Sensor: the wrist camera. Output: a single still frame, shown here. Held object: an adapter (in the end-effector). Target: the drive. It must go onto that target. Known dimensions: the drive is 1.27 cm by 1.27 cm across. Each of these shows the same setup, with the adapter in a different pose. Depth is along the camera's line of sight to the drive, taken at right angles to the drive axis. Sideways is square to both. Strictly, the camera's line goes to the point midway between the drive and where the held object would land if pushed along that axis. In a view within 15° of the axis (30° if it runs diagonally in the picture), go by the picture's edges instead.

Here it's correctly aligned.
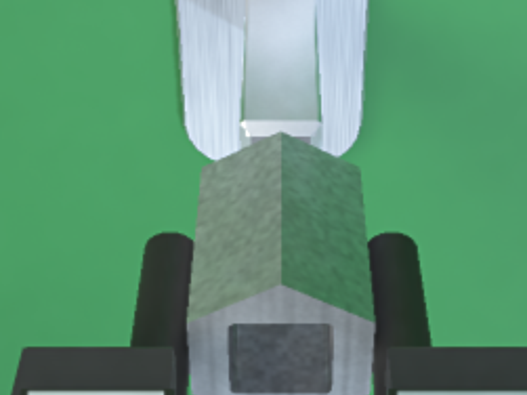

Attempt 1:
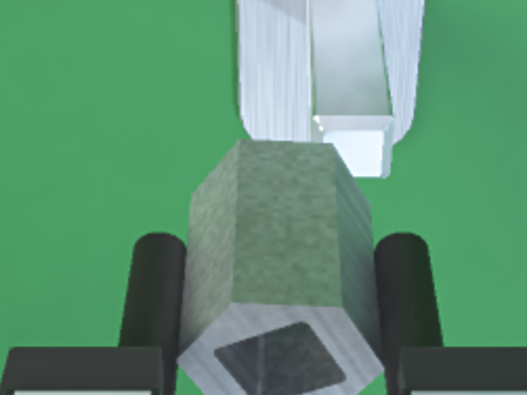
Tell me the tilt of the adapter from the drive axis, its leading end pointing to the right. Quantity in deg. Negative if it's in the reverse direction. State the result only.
0
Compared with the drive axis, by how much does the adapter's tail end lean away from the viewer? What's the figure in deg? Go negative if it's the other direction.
2
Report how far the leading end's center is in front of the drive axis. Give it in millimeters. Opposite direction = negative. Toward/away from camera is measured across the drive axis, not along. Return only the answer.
2

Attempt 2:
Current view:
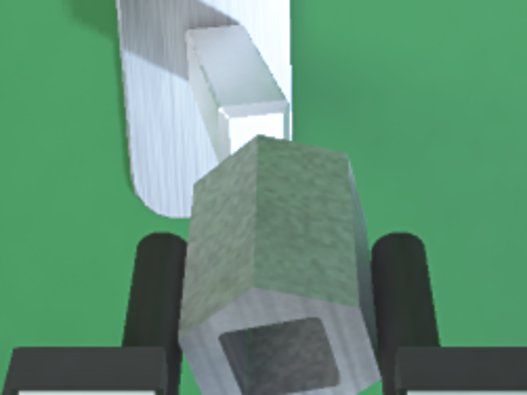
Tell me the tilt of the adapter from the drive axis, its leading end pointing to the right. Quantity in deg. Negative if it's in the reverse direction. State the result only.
16
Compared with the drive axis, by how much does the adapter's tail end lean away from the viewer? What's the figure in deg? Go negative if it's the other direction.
8
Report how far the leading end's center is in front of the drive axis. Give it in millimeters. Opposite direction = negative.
4

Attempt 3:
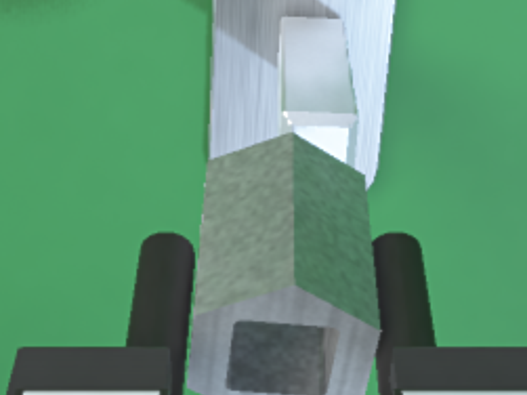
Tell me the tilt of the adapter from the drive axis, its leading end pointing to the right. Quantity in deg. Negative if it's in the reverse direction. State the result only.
1
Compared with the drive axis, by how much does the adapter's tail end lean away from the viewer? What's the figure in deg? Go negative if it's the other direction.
10
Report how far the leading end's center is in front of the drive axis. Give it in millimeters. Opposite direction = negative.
2

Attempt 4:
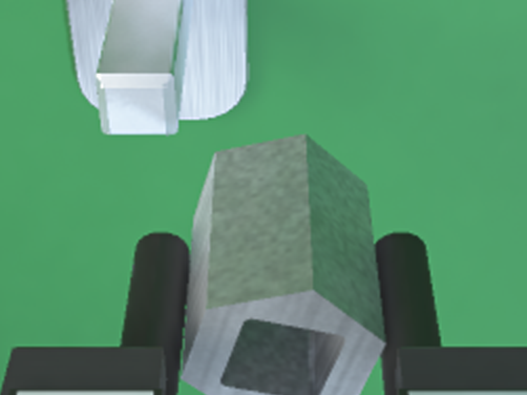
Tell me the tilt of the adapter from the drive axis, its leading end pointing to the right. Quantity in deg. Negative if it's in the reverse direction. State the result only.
-1
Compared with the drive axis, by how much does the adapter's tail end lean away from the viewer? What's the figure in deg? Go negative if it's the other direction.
-1
